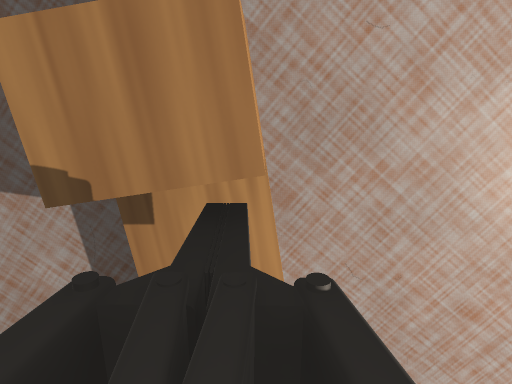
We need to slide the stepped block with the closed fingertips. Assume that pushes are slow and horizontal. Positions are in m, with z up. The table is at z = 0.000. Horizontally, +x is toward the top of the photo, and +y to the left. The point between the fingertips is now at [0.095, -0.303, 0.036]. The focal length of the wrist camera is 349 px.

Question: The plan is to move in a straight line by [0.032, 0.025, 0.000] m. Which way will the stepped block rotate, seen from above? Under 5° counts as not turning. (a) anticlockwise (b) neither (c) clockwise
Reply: b

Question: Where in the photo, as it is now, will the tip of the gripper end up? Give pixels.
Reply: [141, 138]

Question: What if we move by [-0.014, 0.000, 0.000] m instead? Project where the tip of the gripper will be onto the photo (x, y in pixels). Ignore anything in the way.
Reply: [228, 272]
